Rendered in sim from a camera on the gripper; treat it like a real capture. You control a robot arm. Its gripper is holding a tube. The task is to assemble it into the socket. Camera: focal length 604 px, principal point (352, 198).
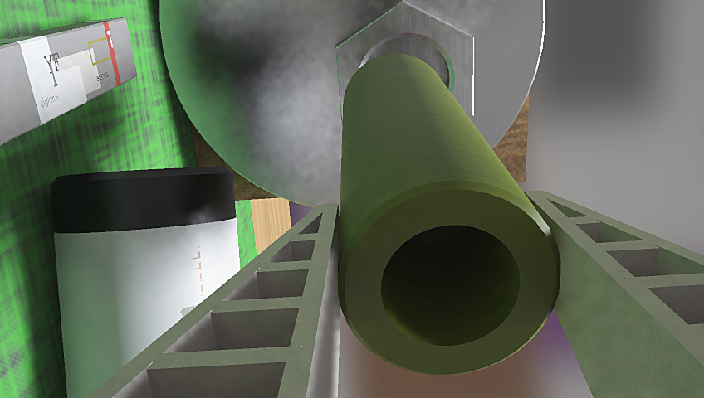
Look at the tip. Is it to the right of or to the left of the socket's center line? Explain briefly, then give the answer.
Tip at (394, 106), socket at (405, 82)
Gap along the axis ≈ 43.2 mm
Pushed straight in, it lands at (389, 79)
Its miss has a component of 16.7 px to the left
Scale that way ≈ 2.34 px/mm
Offset = 16.7 / 2.34 = 7.1 mm
Answer: left

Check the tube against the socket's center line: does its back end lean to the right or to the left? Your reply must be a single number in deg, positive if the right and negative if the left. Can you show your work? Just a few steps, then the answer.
Tip at (394, 106)
50 mm back along its center line: (407, 147)
If it were straight, that would be at (404, 151)
The difference has a component of 3.0 px to the right
At about 3.51 px/mm, that's 3.0 / 3.51 = 0.9 mm
Its back end leans asin(0.9 / 50) = 1° that way, so its tip points to the left
Answer: 1

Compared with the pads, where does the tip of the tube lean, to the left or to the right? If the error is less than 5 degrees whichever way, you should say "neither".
neither

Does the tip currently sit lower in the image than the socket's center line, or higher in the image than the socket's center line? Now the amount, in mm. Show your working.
Tip at (394, 106), socket at (405, 82)
Gap along the axis ≈ 43.2 mm
Pushed straight in, it lands at (389, 79)
Its miss has a component of 2.8 px toward the top of the picture
Scale that way ≈ 2.32 px/mm
Offset = 2.8 / 2.32 = 1.2 mm
Answer: 1.2 mm higher

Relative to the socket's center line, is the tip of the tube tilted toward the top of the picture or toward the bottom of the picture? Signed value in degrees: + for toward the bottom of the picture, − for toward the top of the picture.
1
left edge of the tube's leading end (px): (343, 106)
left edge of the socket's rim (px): (361, 82)
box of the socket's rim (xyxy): [361, 37, 449, 125]
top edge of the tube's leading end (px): (396, 53)
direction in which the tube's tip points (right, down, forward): [-0.01, -0.38, 0.93]
